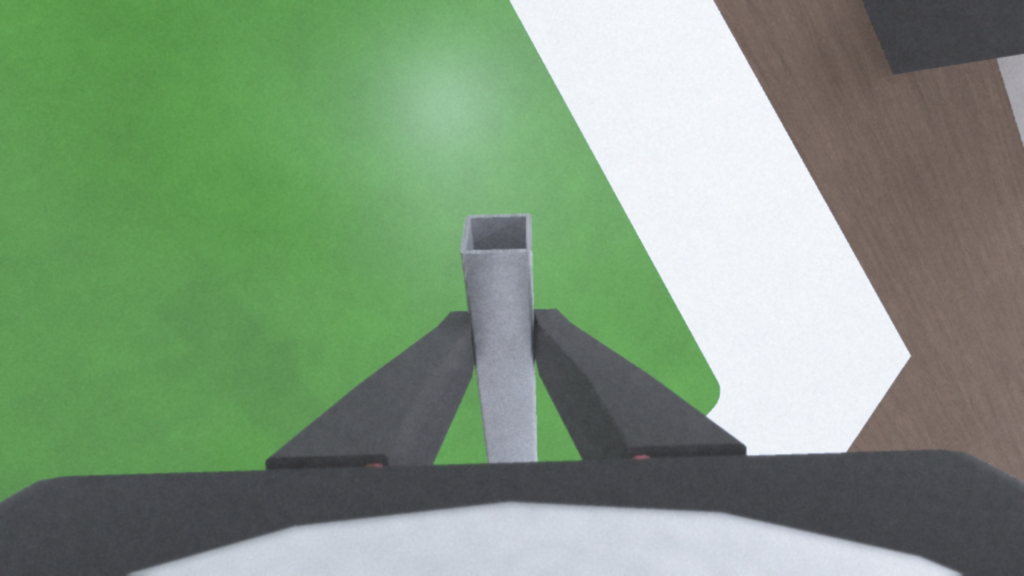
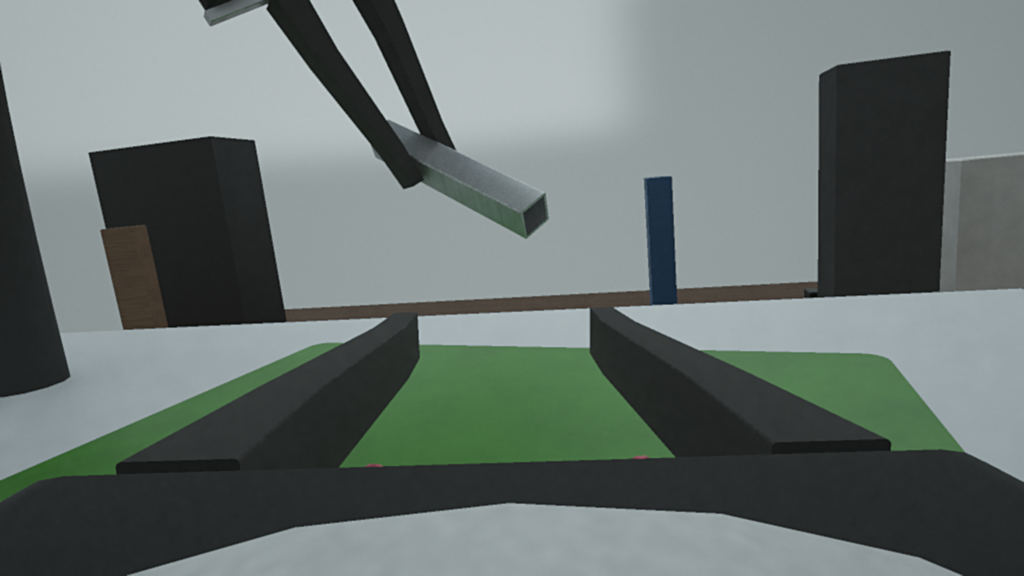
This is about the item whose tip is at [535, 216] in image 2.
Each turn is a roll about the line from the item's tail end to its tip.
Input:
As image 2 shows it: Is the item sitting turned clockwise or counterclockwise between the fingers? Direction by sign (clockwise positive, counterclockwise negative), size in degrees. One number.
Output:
-3
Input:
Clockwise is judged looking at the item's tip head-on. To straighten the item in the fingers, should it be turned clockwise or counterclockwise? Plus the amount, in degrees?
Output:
clockwise, 3 degrees
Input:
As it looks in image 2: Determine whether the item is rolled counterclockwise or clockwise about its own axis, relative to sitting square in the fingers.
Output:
counterclockwise
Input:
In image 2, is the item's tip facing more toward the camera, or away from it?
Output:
toward
